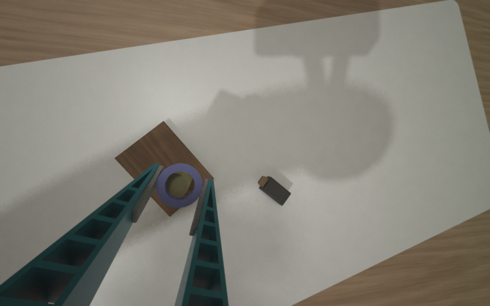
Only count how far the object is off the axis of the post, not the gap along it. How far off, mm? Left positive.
-2.9 mm
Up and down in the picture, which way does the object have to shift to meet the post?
Down
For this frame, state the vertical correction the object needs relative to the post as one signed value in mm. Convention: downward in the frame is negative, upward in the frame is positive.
-1.2 mm
